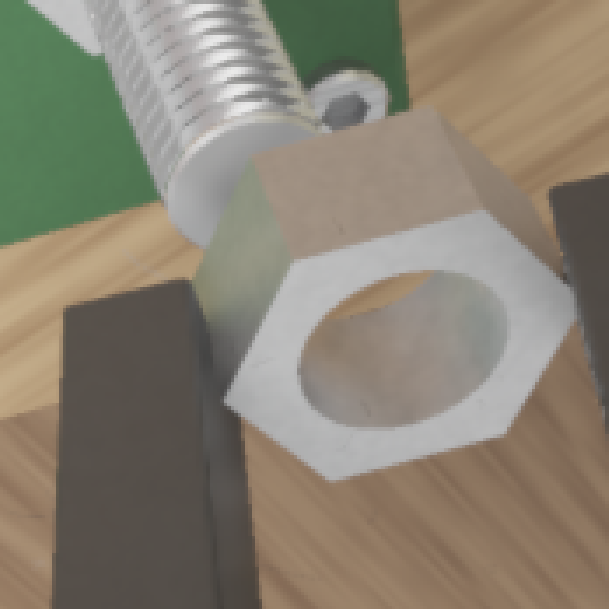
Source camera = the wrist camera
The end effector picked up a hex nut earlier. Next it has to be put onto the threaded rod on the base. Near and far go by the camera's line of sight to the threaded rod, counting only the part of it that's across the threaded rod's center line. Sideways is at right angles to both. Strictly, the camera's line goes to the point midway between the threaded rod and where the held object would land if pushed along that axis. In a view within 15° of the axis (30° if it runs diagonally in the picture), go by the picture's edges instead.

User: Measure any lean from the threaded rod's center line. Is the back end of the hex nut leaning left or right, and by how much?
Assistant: Left, 2°
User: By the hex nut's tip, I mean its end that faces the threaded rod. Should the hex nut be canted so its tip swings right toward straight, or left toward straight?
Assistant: Left
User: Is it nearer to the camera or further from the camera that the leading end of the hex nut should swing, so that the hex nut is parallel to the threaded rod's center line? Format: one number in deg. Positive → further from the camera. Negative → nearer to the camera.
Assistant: 1
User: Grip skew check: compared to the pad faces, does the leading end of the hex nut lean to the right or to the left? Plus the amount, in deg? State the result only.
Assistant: left, 9°
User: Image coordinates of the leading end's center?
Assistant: x=355, y=241
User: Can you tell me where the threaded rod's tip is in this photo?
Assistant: x=253, y=188
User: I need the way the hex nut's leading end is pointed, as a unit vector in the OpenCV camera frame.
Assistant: [-0.16, -0.67, 0.73]
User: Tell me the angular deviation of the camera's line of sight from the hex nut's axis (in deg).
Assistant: 45°
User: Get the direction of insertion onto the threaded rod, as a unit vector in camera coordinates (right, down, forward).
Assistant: [-0.18, -0.65, 0.74]
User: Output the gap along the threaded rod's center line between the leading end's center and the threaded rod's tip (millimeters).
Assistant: 6.5 mm
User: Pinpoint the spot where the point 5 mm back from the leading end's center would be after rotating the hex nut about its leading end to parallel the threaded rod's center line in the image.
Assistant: x=385, y=302
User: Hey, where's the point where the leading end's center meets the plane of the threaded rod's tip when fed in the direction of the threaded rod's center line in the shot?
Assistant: x=319, y=166
